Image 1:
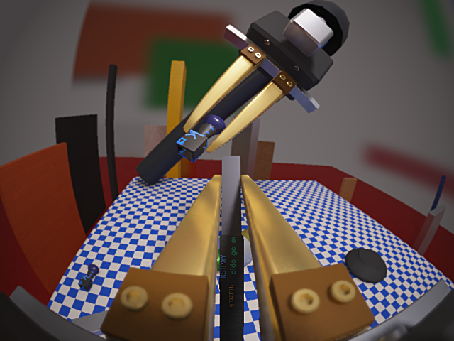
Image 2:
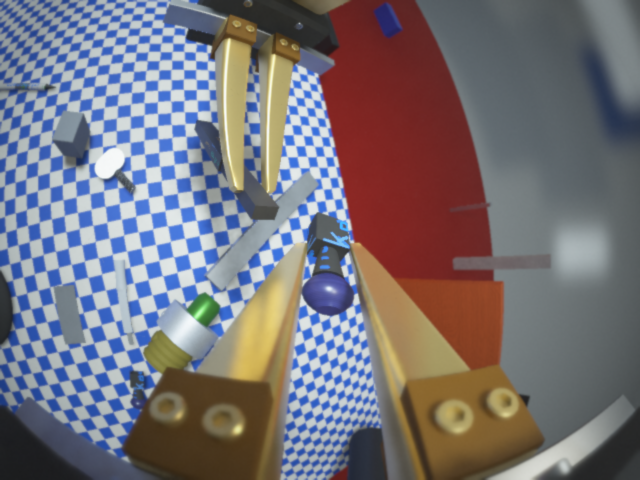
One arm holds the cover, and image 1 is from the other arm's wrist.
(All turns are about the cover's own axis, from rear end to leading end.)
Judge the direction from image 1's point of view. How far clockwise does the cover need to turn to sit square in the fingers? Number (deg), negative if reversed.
24
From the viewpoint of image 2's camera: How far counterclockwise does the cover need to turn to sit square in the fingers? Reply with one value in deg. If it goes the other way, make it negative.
24
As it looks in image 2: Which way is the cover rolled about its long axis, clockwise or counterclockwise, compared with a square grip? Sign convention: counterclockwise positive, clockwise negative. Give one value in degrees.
-24
